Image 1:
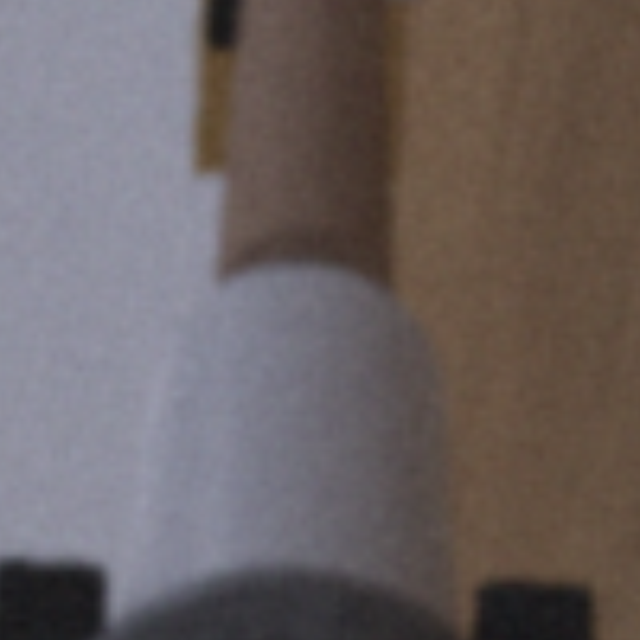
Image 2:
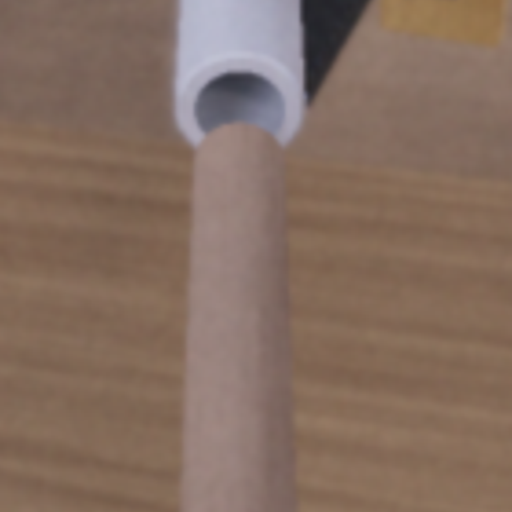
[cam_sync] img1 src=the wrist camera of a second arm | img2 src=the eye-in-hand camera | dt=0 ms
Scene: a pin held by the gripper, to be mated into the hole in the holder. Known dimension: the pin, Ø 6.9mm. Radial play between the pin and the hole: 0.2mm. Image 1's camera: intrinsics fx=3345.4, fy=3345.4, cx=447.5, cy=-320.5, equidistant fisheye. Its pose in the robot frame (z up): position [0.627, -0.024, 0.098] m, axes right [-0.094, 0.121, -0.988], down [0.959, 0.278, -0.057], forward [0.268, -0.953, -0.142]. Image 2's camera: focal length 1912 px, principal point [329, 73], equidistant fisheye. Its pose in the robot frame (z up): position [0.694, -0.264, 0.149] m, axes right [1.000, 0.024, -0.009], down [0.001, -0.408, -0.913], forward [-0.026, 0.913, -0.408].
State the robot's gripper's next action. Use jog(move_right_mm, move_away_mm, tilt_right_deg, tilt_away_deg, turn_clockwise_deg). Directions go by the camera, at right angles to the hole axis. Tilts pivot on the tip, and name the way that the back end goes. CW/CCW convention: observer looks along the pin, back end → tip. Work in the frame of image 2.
jog(0.0, 0.0, 0, 0, 0)
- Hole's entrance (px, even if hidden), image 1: [299, 395]
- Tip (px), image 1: [303, 321]
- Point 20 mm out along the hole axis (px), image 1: [307, 193]
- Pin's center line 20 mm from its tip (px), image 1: [309, 137]
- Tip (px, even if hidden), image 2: [239, 155]
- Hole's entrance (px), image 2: [239, 110]
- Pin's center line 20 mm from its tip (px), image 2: [239, 314]
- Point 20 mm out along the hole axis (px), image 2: [239, 257]
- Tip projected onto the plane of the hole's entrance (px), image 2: [239, 110]
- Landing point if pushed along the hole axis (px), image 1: [300, 395]
